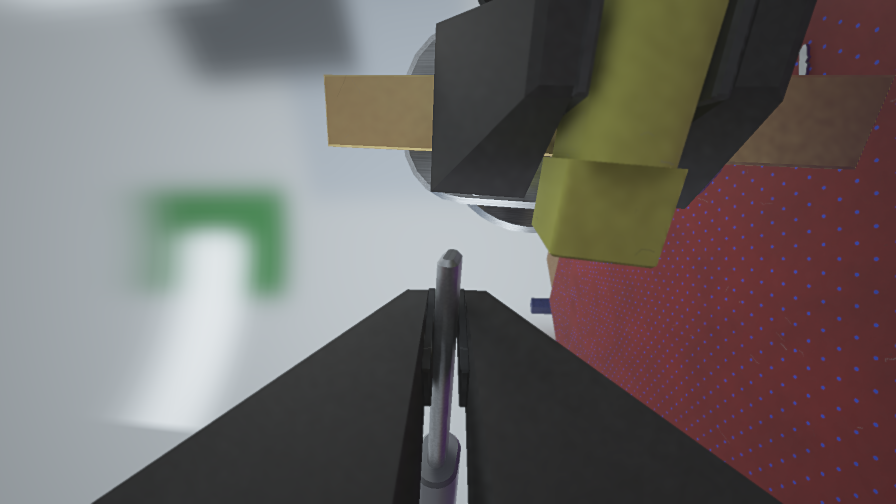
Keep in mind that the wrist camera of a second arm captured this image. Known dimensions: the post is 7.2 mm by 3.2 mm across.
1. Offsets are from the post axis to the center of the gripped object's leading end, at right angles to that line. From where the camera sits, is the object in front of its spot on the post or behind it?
in front

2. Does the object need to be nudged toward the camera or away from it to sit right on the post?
Away from it

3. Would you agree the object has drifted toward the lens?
Yes

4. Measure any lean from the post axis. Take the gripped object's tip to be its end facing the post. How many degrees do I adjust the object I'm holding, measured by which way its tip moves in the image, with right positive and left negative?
2°

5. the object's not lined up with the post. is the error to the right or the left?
to the right

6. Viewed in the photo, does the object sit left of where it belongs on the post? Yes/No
No
